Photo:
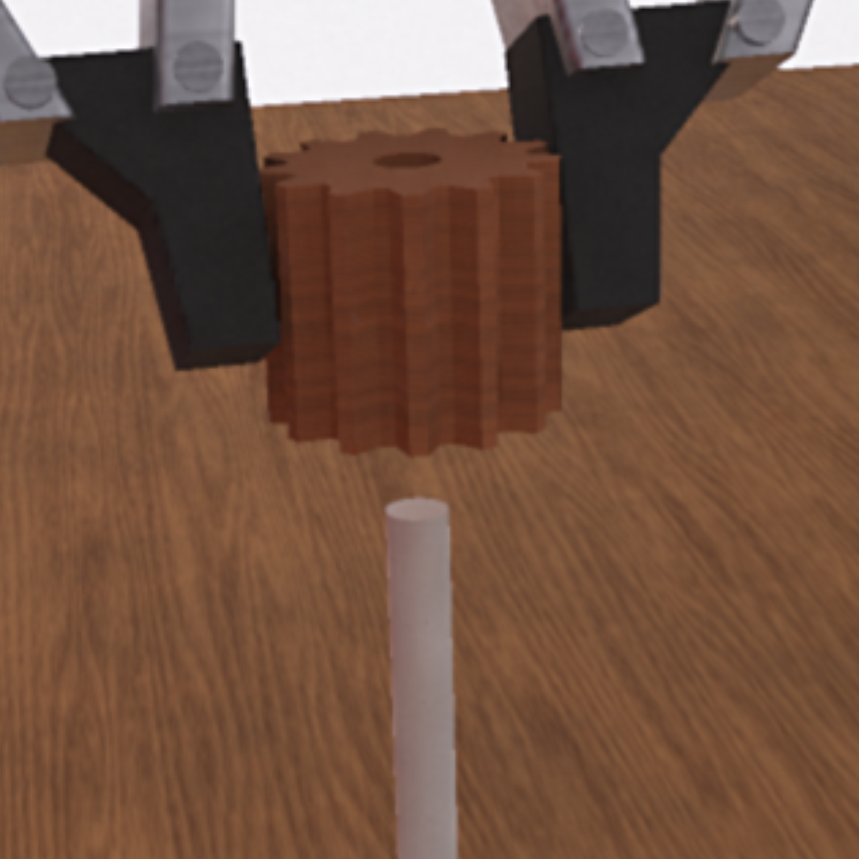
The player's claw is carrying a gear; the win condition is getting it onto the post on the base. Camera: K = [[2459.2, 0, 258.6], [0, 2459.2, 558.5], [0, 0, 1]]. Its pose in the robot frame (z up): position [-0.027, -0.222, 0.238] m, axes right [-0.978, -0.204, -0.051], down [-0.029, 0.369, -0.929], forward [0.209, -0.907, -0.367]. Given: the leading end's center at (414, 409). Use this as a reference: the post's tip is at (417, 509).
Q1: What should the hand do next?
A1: It's lined up and straight, so slide it straight on.

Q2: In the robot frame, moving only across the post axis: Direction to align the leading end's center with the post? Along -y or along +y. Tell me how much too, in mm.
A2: 0.0 mm

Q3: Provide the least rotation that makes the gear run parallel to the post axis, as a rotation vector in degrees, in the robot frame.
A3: [0, 0, 0]

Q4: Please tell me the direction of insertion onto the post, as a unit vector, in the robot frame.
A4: [0.00, 0.00, -1.00]
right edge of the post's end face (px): (448, 508)
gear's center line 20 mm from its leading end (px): (408, 202)
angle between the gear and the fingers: 24°
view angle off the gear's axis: 72°
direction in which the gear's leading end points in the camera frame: [0.05, 0.93, 0.37]
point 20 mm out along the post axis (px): (411, 309)
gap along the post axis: 10.2 mm
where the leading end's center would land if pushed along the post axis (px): (417, 509)
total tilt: 0°
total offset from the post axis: 0.0 mm
